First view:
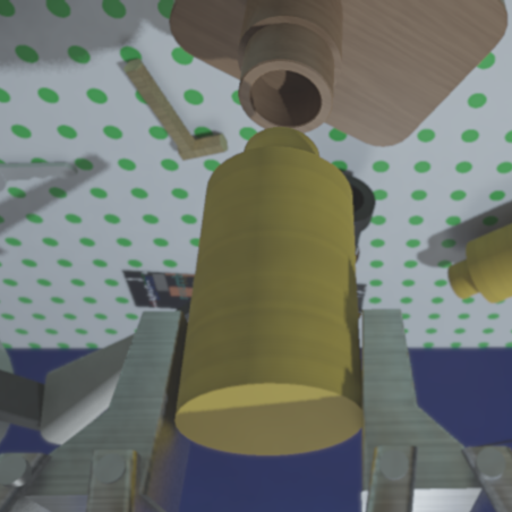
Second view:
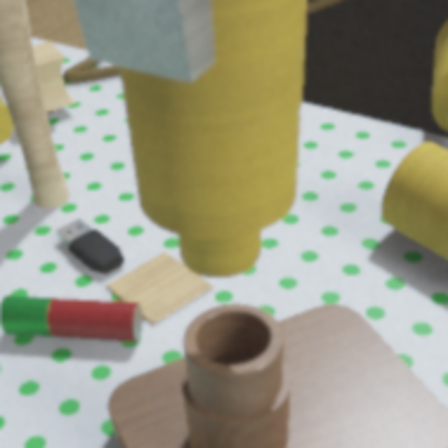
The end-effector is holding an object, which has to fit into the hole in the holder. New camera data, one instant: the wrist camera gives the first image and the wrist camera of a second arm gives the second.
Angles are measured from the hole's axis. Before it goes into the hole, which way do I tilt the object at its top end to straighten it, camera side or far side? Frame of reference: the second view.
Camera side
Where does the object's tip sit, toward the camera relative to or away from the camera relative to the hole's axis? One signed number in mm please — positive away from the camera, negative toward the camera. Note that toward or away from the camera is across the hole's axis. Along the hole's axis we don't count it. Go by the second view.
2
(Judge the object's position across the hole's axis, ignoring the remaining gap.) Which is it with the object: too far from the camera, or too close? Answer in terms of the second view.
Too far from the camera, 2 mm.
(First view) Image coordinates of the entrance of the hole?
(285, 100)
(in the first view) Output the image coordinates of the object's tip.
(282, 154)
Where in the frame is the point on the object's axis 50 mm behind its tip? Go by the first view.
(275, 332)
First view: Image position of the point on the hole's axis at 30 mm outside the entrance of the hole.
(277, 182)
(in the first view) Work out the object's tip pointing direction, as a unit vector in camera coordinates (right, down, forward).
[-0.07, -0.81, 0.58]
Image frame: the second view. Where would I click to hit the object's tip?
(220, 254)
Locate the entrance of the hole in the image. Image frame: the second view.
(233, 336)
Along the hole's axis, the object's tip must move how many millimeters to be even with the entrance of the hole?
23 mm
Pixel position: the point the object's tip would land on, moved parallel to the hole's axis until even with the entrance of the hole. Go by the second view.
(225, 330)
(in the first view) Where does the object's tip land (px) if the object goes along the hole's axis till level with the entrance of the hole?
(288, 92)
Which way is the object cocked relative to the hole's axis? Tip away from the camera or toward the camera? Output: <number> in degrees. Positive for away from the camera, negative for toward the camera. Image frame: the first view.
1.1
